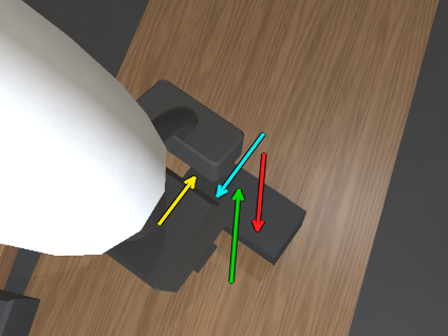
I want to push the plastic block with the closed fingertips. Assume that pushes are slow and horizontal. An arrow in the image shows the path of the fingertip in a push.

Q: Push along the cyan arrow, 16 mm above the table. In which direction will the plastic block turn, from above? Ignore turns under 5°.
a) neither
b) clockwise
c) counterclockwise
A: c
